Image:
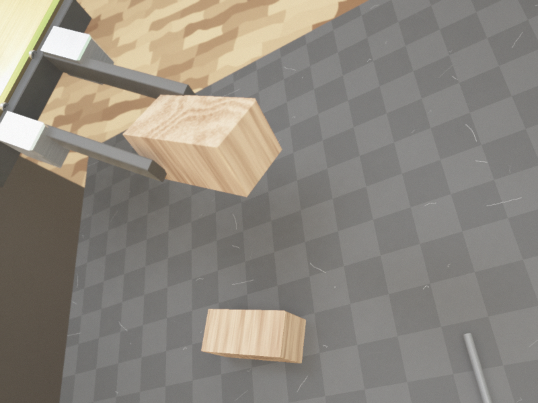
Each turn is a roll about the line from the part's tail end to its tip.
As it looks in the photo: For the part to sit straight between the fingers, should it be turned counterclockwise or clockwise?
counterclockwise
